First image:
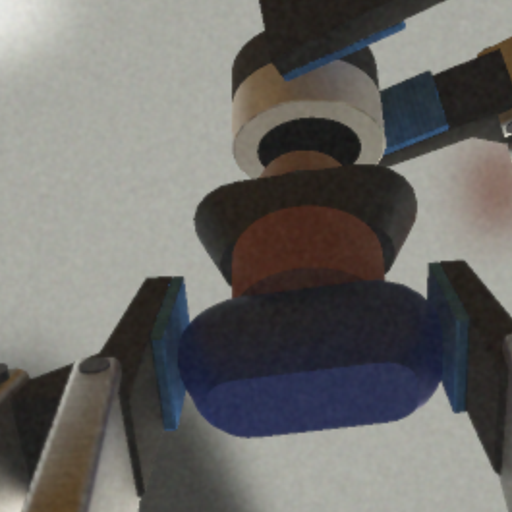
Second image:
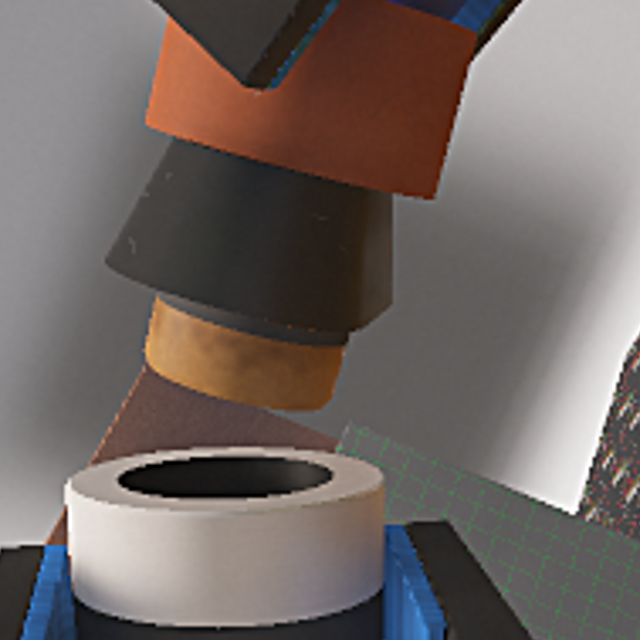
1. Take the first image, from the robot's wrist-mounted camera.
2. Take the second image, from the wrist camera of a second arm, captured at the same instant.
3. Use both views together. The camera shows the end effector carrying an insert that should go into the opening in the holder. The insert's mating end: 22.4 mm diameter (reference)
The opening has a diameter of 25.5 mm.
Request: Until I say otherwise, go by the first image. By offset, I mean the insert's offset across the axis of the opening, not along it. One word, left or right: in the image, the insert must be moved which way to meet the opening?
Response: right

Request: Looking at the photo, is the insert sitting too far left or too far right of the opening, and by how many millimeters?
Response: Too far left, 1.8 mm

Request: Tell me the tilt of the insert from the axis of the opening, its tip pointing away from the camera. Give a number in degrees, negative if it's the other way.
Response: 16

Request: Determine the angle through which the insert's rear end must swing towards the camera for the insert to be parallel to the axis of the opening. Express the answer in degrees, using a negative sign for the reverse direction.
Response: -16

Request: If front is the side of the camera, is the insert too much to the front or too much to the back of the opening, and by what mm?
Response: Too much to the front, 1.1 mm.

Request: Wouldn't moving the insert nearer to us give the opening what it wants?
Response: No
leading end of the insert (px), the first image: (304, 186)
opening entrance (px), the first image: (309, 151)
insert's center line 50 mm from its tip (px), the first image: (311, 355)
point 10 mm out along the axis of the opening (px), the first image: (311, 185)
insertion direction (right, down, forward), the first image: [-0.06, -0.92, 0.40]
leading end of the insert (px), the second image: (237, 381)
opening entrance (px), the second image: (225, 475)
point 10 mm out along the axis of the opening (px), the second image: (223, 390)
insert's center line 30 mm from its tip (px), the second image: (302, 112)
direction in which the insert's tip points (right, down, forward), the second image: [-0.24, 0.90, 0.37]
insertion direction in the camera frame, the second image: [0.02, 0.95, 0.30]
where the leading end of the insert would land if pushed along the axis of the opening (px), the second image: (239, 473)
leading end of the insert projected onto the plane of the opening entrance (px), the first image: (301, 149)
